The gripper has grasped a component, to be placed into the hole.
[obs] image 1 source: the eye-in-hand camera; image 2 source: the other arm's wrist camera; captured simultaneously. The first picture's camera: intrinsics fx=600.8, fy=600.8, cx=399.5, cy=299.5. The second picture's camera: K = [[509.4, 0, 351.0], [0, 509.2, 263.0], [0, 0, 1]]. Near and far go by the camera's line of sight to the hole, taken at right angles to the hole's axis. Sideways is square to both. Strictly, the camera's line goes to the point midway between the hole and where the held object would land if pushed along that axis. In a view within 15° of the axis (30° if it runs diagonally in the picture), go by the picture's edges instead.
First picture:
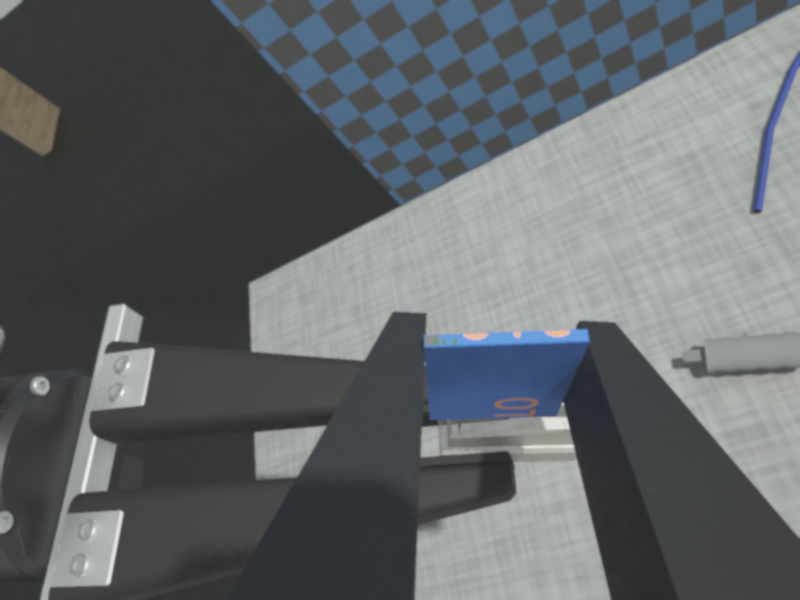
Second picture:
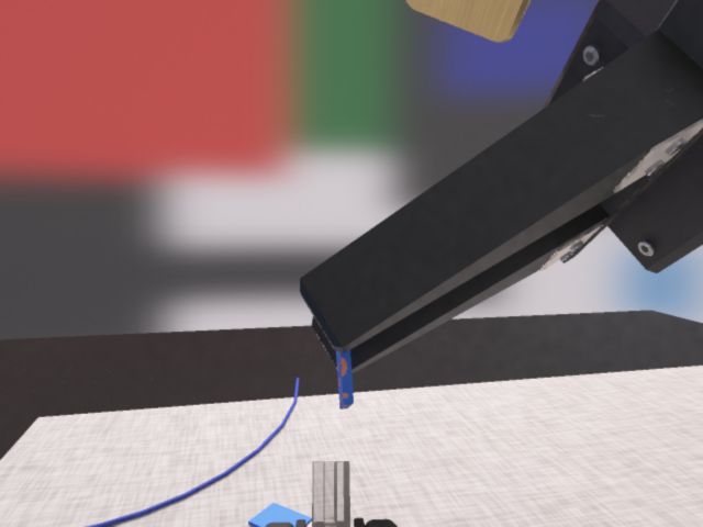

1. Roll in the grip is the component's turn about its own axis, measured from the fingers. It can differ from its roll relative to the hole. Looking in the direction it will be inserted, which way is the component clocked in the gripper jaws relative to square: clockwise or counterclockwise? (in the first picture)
Counterclockwise
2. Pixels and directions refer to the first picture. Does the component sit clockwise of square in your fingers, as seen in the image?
No
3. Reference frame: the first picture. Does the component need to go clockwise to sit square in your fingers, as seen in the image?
Yes
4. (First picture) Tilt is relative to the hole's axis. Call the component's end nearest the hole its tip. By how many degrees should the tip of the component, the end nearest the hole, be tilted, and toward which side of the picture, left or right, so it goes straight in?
4° to the left
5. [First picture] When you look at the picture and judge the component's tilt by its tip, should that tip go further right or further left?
The tip should go further left.
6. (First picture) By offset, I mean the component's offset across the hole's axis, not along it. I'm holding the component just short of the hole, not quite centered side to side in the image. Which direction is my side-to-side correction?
Rightward.
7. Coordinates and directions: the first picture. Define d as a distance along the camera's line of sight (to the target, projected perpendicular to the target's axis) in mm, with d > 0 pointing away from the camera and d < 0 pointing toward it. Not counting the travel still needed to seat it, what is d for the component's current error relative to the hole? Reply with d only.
-6.9
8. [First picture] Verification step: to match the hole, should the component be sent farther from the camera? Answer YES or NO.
YES
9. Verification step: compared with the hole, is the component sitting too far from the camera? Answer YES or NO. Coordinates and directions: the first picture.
NO
